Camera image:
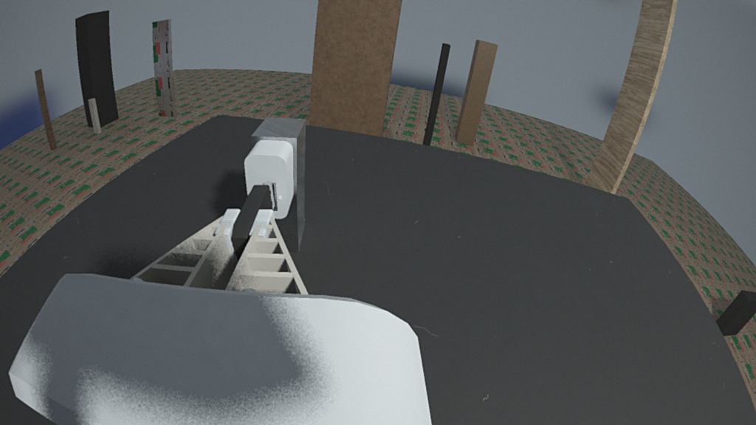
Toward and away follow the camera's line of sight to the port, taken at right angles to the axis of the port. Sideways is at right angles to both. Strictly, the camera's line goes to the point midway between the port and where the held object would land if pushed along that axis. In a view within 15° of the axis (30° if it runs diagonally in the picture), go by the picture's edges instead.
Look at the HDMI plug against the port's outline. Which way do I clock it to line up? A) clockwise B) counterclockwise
A

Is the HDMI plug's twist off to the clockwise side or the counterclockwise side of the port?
counterclockwise

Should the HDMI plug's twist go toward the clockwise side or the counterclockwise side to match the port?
clockwise

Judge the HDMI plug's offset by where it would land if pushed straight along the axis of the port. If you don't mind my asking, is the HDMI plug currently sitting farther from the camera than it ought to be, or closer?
closer

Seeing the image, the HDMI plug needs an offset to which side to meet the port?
The right

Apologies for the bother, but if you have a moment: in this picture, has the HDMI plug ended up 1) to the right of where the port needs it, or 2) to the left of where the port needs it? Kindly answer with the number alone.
2

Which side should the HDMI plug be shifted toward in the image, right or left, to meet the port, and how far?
Right, 1.2 mm
